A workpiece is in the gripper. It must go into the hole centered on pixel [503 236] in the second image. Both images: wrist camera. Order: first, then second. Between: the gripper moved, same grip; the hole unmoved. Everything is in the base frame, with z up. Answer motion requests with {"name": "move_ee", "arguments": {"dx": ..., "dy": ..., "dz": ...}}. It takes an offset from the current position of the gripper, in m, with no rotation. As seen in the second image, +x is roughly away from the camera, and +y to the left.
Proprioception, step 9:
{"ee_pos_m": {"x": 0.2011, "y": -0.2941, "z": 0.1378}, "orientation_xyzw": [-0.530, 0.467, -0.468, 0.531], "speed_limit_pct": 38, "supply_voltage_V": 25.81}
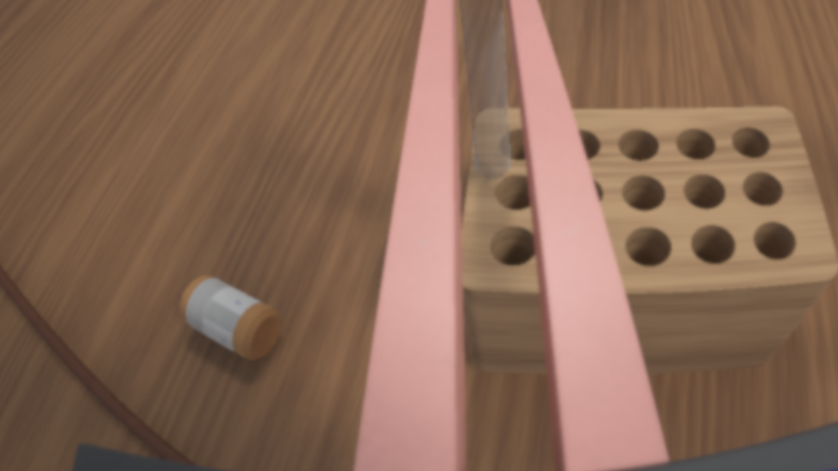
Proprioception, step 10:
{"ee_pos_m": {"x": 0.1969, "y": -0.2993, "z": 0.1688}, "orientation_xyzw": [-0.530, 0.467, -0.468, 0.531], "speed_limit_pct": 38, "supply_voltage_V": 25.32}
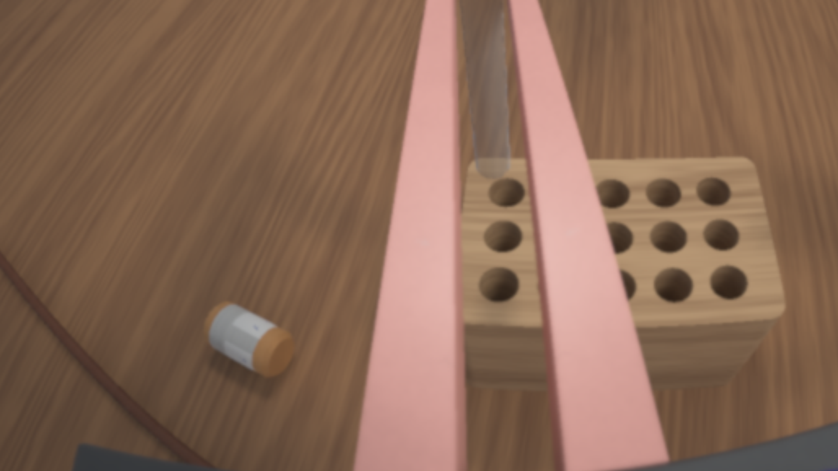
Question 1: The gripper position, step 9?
{"x": 0.2011, "y": -0.2941, "z": 0.1378}
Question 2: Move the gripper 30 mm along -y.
{"name": "move_ee", "arguments": {"dx": 0.0000, "dy": -0.0300, "dz": 0.0000}}
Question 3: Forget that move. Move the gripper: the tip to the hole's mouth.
{"name": "move_ee", "arguments": {"dx": 0.0003, "dy": -0.0018, "dz": -0.0378}}
